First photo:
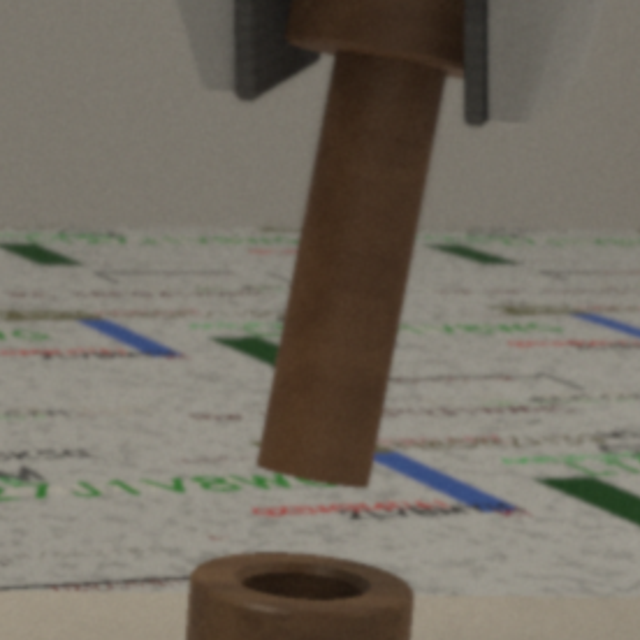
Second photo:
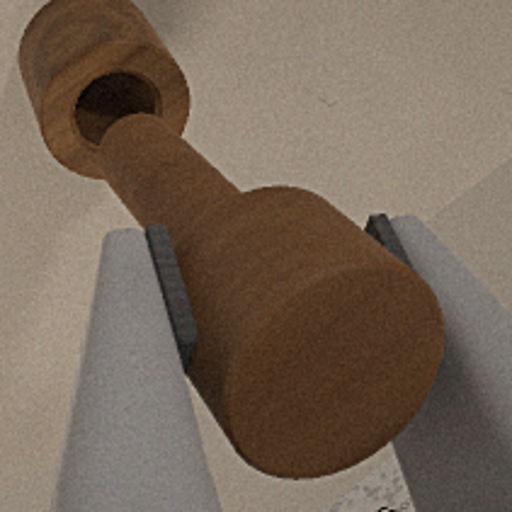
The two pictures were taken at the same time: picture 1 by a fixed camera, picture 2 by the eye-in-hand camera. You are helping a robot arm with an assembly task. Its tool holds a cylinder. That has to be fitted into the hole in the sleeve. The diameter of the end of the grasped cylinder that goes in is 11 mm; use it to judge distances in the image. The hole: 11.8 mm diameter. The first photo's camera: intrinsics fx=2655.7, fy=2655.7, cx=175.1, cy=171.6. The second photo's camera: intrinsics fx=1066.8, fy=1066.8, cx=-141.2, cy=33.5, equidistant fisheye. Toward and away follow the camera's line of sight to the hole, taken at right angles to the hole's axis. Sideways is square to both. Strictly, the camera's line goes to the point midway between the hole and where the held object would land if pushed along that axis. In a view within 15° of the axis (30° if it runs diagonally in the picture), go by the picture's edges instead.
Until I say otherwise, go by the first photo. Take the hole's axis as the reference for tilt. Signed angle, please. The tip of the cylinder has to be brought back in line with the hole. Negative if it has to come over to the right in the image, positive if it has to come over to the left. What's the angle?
-6°
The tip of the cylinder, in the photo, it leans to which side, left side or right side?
left
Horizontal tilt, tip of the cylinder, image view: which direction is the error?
Left
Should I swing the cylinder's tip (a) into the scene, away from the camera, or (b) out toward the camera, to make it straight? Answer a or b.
a
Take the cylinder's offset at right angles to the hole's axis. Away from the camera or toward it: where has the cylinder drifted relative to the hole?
Toward it
